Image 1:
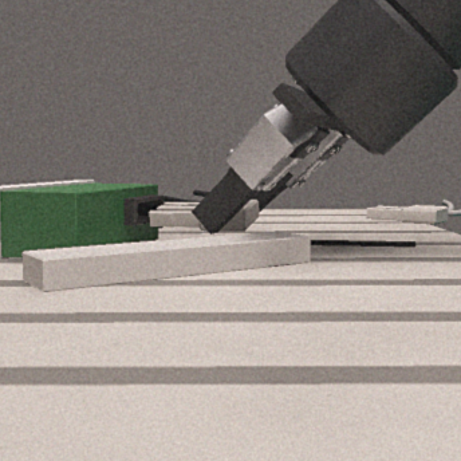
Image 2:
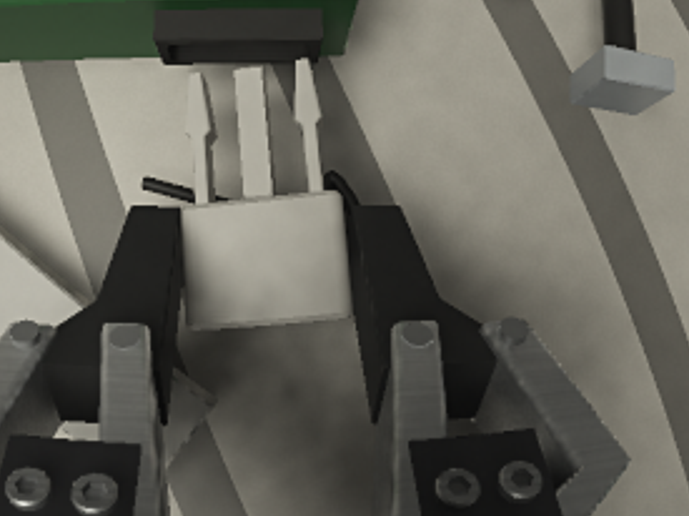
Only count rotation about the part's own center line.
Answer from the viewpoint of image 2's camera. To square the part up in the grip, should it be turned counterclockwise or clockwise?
clockwise
